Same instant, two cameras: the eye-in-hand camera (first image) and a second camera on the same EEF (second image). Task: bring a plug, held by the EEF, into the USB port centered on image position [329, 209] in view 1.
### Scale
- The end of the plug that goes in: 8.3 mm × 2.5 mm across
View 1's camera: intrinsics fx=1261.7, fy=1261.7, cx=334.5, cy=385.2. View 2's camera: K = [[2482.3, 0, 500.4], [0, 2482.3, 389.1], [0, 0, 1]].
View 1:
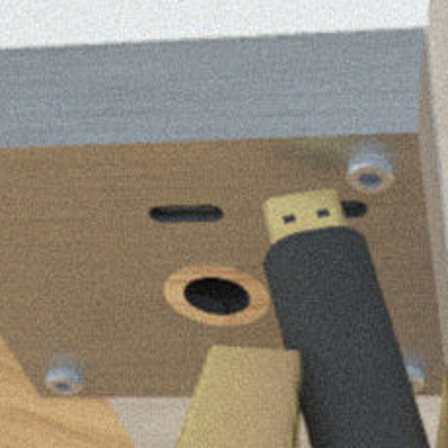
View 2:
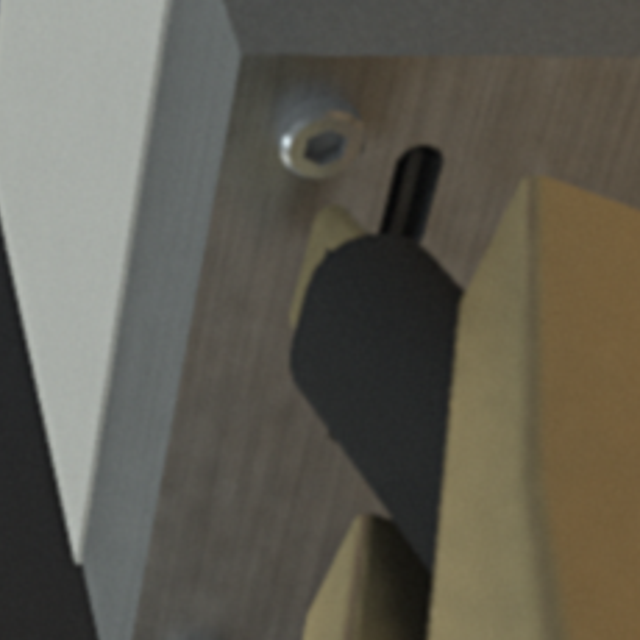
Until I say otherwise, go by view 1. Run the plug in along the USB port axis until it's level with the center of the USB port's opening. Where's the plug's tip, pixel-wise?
(301, 175)

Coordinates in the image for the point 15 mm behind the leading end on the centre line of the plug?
(331, 313)

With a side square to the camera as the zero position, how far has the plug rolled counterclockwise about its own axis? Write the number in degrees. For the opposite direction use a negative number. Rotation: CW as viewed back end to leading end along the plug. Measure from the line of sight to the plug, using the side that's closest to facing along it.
-10

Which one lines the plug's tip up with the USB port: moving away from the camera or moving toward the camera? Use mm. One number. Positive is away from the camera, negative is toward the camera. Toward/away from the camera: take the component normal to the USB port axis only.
5.4

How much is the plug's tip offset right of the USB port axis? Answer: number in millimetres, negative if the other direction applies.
-3.4

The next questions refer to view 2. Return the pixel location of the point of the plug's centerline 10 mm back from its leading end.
(380, 341)

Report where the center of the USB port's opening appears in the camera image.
(409, 201)

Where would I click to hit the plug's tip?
(319, 267)

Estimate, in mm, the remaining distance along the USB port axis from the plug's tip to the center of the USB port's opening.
3.3 mm

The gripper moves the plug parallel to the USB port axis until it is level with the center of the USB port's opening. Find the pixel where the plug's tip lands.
(307, 230)

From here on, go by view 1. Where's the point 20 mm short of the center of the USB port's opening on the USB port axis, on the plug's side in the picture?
(313, 359)

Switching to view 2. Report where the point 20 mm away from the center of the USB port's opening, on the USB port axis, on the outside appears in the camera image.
(501, 441)

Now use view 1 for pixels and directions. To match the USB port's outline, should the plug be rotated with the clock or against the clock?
against

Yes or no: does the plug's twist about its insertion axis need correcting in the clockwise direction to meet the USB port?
No

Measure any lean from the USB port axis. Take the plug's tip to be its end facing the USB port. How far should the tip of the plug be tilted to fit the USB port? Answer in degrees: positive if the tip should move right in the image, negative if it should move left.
+18°

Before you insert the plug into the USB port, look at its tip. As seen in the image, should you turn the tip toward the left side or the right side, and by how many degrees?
The right side, 18 degrees

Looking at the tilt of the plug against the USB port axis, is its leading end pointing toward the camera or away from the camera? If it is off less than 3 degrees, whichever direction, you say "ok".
ok

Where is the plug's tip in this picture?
(299, 199)

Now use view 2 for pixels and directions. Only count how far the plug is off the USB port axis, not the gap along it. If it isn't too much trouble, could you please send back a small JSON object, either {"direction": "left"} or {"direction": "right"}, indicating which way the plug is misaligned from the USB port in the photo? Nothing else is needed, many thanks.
{"direction": "left"}

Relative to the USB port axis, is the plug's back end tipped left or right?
right

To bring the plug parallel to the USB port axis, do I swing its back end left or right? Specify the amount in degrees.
11 degrees left
